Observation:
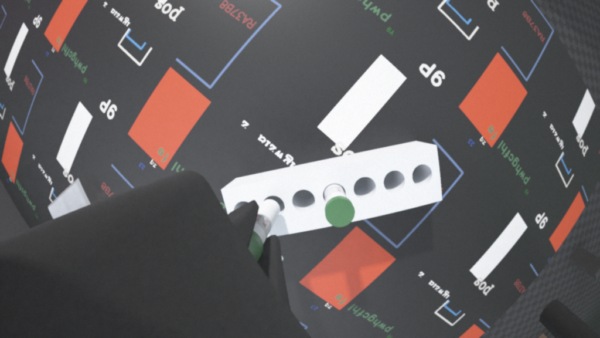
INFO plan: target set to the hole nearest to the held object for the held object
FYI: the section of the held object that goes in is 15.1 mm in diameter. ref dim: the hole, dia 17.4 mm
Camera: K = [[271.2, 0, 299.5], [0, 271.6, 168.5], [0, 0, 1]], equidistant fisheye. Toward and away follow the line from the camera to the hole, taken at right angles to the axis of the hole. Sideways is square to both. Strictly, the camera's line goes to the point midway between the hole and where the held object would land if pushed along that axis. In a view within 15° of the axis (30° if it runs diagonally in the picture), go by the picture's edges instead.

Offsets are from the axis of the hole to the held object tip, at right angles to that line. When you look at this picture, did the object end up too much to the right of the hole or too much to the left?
left

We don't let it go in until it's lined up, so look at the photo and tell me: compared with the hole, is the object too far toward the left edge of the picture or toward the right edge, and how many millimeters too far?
Toward the left edge, 1 mm

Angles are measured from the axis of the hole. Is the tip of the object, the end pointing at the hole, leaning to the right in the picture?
Yes

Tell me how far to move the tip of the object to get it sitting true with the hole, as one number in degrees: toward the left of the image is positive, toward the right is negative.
3°

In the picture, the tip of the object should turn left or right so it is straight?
left

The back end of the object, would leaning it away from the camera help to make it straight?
Yes

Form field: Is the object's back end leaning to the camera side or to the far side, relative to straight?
The back end leans 2° to the camera side.
